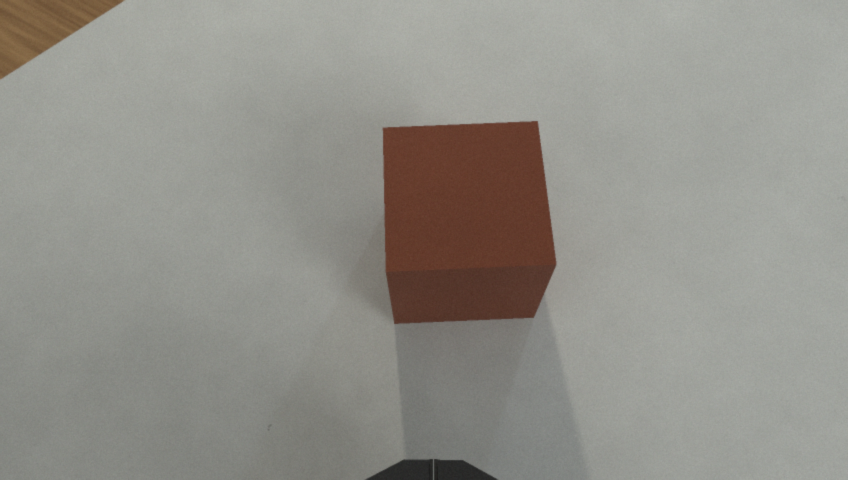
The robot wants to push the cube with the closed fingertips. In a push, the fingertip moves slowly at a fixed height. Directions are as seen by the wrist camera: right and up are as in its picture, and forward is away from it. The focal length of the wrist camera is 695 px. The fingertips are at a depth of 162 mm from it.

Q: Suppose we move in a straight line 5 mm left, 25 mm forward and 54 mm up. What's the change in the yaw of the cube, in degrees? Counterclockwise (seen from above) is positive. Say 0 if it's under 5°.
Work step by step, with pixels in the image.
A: The push goes from [433, 473] to [413, 239].
In the image, it goes mostly up.
The center of mass is at [462, 227].
The push's line passes left of the center of mass.
Pushing up, left of the center of mass, turns it clockwise.
Answer: -21

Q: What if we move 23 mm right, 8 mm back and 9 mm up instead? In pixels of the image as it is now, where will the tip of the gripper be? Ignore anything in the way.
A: [537, 444]
